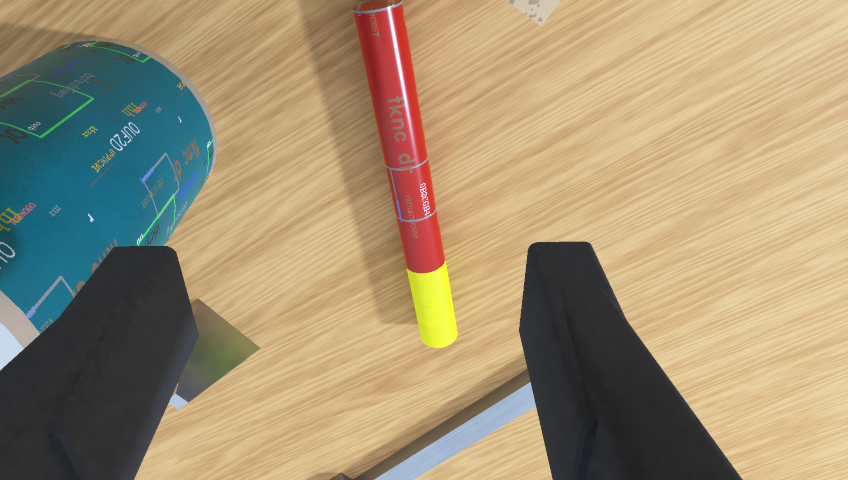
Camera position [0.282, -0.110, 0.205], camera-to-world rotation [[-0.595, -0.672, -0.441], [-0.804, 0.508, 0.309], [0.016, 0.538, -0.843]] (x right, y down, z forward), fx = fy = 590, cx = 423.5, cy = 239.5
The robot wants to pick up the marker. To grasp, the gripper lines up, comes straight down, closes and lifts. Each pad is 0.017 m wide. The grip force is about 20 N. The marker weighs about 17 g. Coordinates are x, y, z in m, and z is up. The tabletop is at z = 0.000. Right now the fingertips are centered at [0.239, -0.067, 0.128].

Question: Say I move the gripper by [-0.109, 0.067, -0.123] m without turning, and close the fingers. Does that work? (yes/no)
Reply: no

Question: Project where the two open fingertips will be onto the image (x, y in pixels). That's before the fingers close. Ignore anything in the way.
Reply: [359, 348] and [479, 347]
